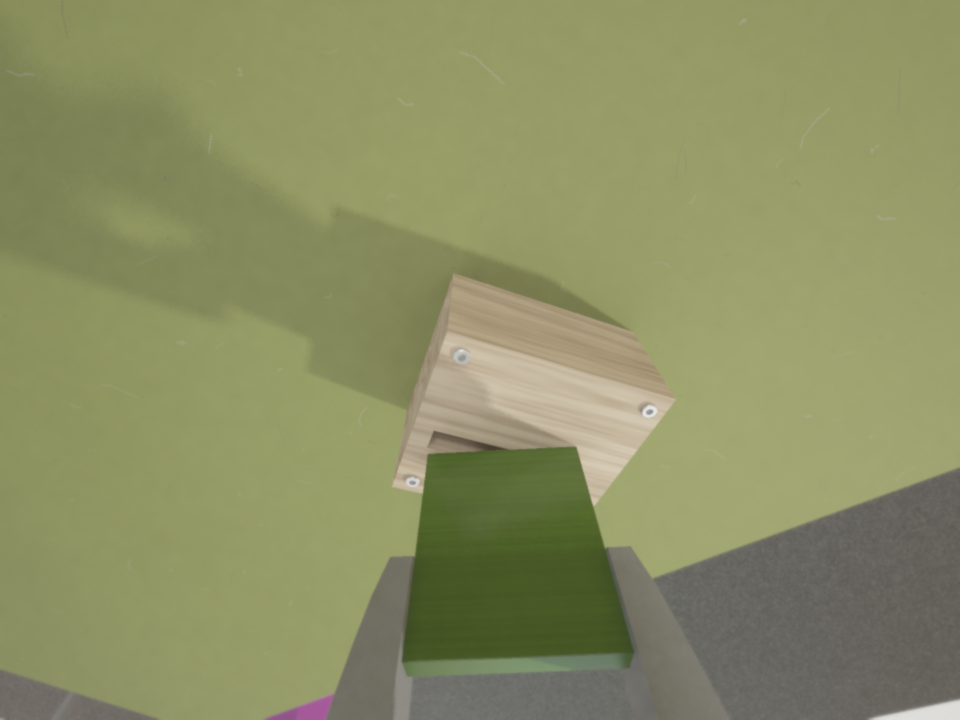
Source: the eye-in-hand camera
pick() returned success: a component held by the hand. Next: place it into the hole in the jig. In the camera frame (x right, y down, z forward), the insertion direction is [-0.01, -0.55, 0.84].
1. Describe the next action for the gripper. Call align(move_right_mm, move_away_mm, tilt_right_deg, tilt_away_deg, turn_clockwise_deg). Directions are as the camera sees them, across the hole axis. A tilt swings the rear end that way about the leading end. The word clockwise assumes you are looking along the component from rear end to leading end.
align(-0.1, -0.1, 0, 0, 23)
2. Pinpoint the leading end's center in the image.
(502, 457)
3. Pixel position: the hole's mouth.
(501, 456)
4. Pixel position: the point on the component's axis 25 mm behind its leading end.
(507, 530)
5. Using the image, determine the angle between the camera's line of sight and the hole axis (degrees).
46
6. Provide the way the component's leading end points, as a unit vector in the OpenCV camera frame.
[-0.01, -0.55, 0.84]
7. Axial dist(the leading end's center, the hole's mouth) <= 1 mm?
Yes
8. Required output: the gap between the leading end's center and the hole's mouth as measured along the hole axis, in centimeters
0.02
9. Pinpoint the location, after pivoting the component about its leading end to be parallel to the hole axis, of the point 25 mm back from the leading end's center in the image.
(507, 530)
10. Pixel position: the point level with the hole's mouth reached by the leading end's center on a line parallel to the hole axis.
(502, 457)
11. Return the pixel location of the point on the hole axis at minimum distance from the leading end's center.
(501, 457)
